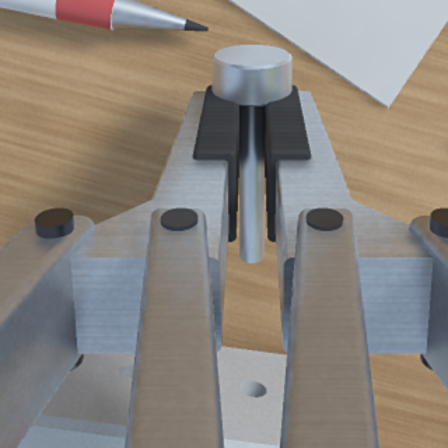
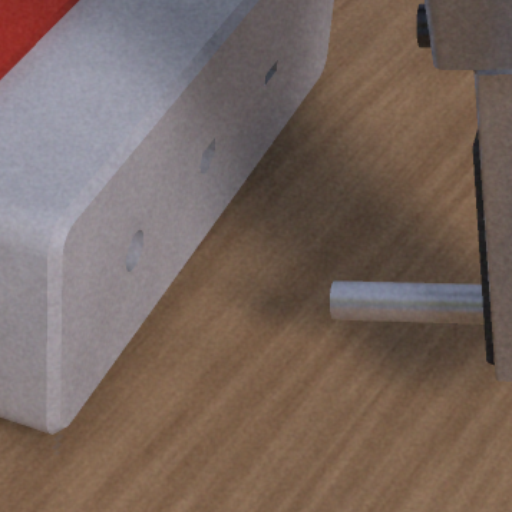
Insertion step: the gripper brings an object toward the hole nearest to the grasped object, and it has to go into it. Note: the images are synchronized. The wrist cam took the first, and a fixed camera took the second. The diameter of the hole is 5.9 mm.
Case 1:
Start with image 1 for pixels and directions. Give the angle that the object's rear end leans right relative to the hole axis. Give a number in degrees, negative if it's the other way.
-7.2

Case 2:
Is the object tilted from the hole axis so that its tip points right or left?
Right

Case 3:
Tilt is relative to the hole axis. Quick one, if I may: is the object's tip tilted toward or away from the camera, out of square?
Away

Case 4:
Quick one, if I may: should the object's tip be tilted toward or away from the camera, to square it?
Toward

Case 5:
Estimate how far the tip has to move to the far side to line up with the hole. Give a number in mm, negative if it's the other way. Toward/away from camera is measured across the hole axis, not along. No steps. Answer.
-1.3
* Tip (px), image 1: (252,255)
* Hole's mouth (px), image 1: (253,388)
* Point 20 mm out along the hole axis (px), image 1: (266,295)
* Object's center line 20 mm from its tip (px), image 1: (252,168)
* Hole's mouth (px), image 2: (134,250)
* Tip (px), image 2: (334,300)
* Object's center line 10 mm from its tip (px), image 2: (408,302)
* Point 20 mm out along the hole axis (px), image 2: (273,292)
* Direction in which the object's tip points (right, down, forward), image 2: [-0.95, -0.03, 0.30]
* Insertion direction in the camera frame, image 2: [-0.92, -0.29, 0.28]
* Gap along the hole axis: 27.2 mm
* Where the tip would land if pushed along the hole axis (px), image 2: (146,244)
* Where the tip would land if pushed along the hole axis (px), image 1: (233,381)

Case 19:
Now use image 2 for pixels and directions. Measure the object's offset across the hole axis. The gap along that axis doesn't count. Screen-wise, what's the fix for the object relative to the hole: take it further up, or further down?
Take it further down on the screen.

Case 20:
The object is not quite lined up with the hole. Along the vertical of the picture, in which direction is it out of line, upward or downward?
Upward

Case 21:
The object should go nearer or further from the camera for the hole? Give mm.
Nearer, 4.3 mm.

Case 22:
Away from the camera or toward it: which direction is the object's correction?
Toward the camera.
